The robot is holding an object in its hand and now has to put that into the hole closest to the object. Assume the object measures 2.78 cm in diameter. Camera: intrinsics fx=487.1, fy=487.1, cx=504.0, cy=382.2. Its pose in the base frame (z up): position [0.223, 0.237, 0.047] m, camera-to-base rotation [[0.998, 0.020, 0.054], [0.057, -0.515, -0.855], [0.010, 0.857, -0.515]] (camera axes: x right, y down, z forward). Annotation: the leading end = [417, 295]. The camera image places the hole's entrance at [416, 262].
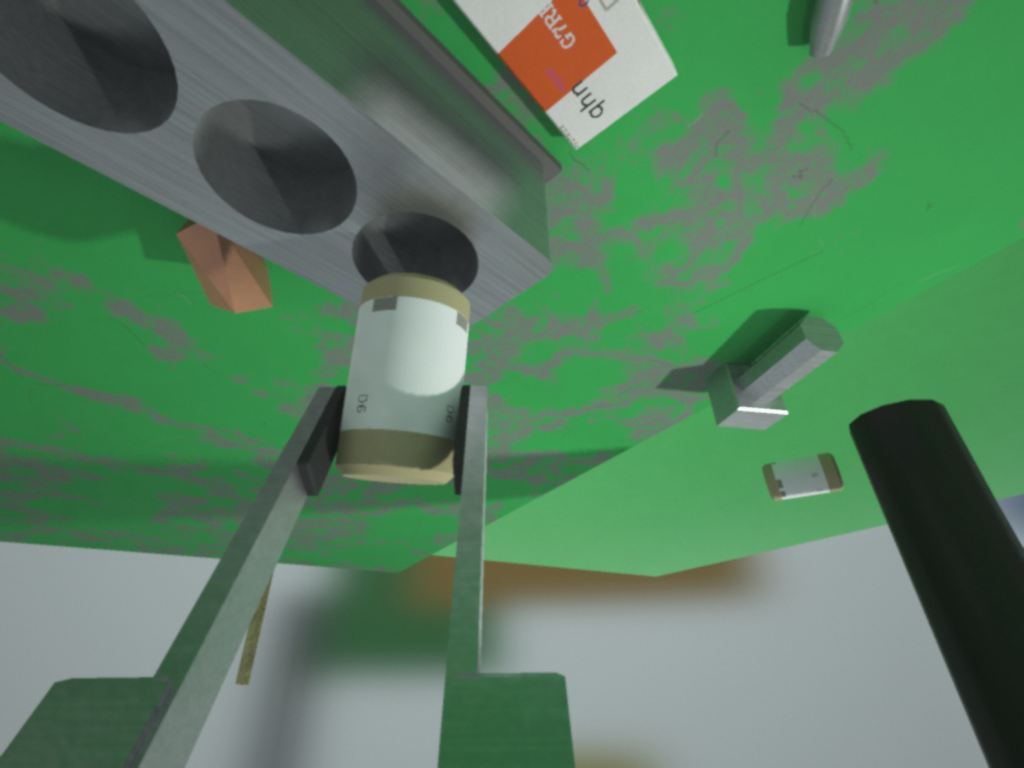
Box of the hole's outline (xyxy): [352, 212, 478, 303]
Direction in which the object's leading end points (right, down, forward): [0.06, -0.96, 0.27]
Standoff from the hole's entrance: 9.0 mm
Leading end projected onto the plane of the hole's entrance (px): [420, 269]
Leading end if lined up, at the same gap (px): [413, 288]
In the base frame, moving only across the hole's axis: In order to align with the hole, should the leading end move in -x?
Yes
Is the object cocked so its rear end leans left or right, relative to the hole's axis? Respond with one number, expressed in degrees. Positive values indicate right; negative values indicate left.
-1
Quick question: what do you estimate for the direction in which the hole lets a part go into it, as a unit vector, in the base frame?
[0.00, 0.00, -1.00]
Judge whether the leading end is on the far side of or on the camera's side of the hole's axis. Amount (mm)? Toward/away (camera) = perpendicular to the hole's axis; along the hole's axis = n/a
Far side, 2.4 mm
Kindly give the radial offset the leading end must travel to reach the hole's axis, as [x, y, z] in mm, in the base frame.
[-0.9, 2.6, 0.0]
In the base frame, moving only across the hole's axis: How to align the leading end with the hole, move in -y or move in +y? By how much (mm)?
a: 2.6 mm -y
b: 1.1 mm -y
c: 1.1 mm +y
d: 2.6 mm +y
d
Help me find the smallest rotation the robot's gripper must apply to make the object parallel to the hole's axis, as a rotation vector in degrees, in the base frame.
[-16, 3, 0]
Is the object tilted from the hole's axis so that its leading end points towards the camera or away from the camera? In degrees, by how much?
Towards, 16 deg
